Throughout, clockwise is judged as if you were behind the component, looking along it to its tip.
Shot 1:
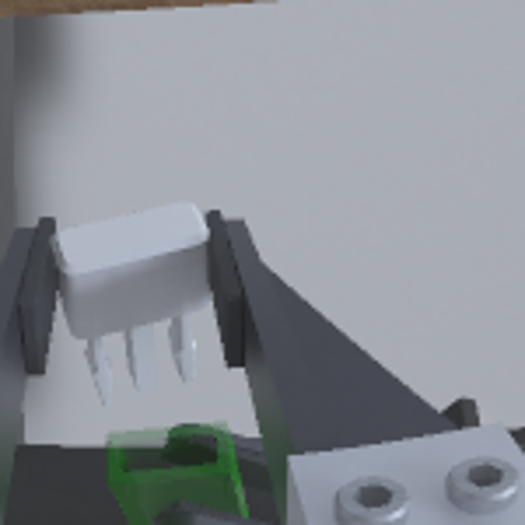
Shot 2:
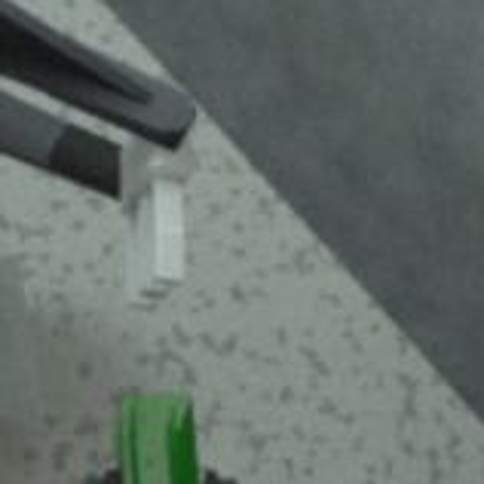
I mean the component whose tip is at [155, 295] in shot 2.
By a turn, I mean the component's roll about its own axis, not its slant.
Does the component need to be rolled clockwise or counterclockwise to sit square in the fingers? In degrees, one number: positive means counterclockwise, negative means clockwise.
-15
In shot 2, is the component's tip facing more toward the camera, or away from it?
toward
